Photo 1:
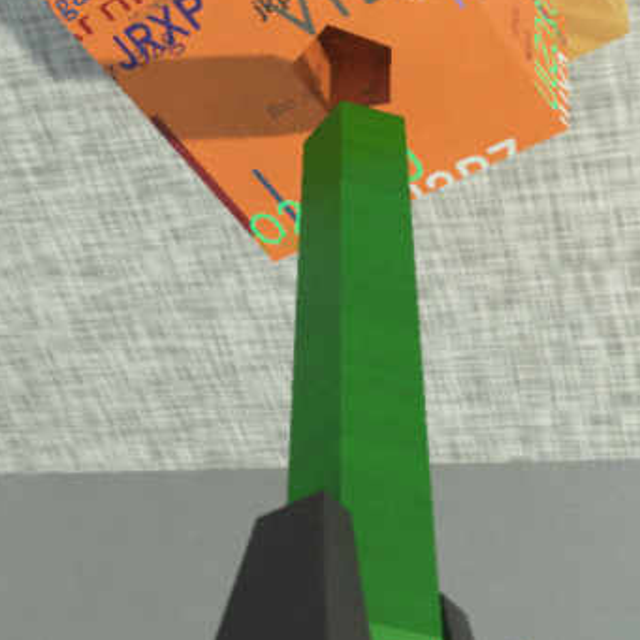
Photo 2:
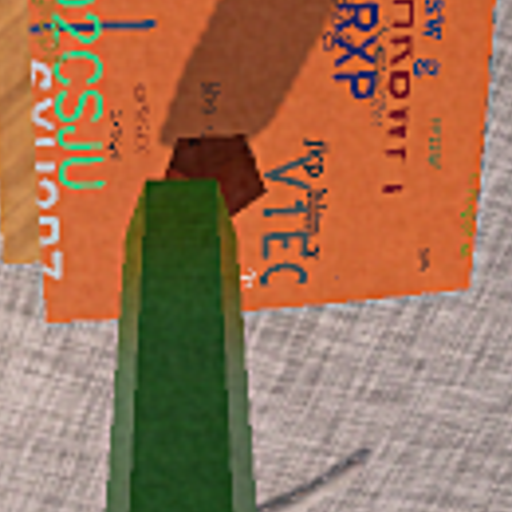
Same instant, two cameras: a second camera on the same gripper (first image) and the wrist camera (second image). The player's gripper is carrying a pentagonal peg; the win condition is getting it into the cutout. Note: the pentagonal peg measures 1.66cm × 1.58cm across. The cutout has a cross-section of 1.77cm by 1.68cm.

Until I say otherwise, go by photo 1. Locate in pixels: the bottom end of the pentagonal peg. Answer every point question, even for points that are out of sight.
(358, 138)
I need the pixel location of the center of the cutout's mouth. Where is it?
(345, 71)
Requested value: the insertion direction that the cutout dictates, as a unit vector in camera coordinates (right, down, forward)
[0.21, -0.50, 0.84]
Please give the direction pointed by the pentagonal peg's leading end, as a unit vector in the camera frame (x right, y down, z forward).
[0.06, -0.54, 0.84]
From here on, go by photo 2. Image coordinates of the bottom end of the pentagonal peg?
(181, 215)
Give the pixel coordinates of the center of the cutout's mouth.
(212, 179)
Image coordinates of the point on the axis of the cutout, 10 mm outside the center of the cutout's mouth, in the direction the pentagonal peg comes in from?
(221, 207)
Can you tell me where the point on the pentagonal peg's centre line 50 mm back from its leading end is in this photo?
(181, 451)
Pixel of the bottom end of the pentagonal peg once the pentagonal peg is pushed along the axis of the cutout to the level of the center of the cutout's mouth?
(172, 183)
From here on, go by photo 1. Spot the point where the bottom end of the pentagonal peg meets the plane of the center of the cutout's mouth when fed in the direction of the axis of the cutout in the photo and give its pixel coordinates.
(368, 98)
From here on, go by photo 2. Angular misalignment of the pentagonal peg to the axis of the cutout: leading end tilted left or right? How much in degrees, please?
Right, 8 degrees
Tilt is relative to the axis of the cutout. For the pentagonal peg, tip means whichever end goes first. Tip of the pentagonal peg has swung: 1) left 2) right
2
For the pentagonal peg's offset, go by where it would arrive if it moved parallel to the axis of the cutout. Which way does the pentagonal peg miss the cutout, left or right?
left
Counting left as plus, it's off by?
6.1 mm
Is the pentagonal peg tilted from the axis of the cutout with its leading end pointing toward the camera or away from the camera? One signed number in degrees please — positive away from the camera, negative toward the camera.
-4
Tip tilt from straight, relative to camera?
4° toward the camera.
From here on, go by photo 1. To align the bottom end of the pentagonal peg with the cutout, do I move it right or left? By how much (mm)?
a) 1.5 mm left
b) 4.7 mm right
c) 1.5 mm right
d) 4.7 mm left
d
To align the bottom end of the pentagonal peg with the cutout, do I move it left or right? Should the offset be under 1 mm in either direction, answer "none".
Left
